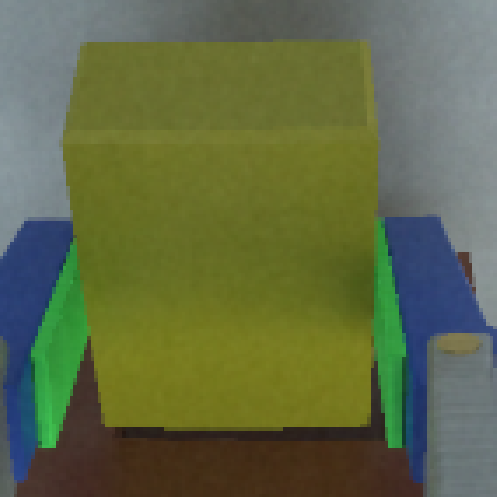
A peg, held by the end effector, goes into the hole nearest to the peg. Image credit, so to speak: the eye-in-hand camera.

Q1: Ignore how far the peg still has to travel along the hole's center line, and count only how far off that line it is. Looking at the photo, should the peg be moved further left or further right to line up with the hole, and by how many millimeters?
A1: Further right, 2 mm

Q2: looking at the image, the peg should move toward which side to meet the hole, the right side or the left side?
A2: the right side

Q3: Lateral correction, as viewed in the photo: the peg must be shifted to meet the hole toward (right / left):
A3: Right
